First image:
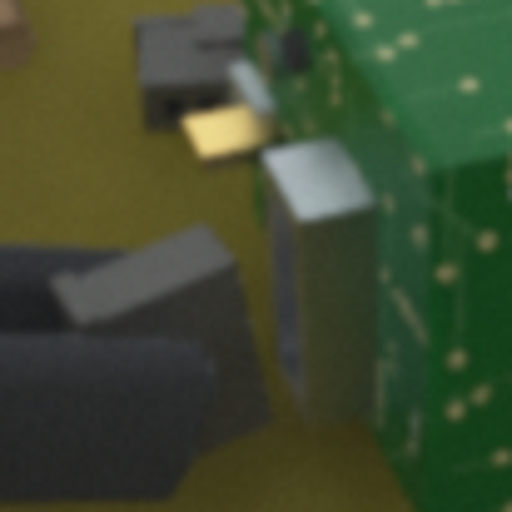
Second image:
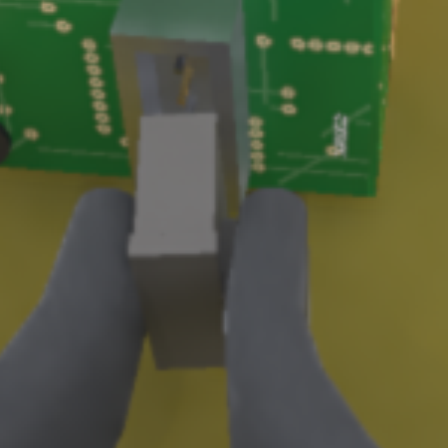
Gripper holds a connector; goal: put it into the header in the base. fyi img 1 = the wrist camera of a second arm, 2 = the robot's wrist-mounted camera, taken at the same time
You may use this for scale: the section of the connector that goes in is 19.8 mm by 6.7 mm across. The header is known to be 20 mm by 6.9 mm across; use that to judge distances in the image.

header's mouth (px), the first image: (286, 295)
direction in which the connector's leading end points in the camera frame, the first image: [0.88, -0.43, 0.22]
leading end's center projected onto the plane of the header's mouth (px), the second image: (197, 135)
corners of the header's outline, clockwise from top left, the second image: (134, 51), (208, 57), (220, 197), (154, 192)
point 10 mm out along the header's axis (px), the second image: (159, 207)

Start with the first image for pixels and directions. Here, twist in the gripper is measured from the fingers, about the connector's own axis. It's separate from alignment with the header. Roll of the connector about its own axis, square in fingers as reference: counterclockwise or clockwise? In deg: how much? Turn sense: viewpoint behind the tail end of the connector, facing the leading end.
0 deg
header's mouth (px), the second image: (179, 128)
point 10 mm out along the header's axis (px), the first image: (182, 318)

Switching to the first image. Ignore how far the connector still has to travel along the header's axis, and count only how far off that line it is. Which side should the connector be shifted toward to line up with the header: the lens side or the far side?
the far side

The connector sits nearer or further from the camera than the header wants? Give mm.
Nearer, 0.8 mm.
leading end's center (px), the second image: (188, 173)

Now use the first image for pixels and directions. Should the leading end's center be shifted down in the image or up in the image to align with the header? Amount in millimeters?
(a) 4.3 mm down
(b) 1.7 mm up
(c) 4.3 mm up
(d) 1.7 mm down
b

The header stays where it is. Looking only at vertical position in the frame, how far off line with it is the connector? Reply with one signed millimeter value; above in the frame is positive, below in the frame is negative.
-1.7 mm
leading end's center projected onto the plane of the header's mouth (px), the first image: (292, 313)

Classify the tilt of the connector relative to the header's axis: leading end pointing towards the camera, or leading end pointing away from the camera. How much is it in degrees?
away, 2 deg

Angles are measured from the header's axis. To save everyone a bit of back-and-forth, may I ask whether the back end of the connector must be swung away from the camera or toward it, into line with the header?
Away
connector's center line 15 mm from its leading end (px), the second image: (184, 314)
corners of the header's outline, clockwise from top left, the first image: (270, 184), (293, 227), (301, 400), (279, 356)
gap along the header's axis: 4.9 mm
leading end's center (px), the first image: (241, 325)

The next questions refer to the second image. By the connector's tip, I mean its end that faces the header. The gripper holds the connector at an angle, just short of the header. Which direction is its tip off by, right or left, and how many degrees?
Left, 10 degrees

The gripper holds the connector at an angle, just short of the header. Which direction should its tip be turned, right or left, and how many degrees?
Right, 10 degrees
